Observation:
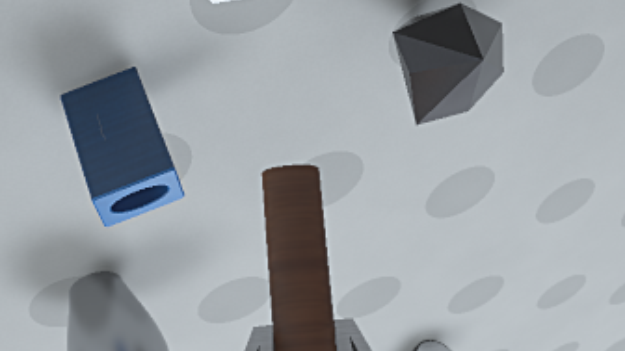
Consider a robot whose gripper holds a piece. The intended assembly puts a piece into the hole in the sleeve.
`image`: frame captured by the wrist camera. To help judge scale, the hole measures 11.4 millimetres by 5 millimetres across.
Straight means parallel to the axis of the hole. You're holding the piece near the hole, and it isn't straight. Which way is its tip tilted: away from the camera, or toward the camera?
toward
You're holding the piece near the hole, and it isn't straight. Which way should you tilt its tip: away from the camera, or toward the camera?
away
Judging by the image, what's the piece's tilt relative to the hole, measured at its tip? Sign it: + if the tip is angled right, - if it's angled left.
18°
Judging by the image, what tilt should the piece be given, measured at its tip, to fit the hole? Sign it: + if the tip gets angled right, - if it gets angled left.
-18°
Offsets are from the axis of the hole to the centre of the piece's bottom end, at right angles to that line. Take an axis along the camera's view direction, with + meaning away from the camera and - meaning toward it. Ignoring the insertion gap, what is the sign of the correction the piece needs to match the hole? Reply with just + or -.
+
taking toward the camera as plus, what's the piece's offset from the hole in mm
+5.3 mm
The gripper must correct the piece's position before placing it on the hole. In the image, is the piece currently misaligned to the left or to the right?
To the right
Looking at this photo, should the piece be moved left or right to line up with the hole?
It should be moved left.
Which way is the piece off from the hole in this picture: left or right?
right
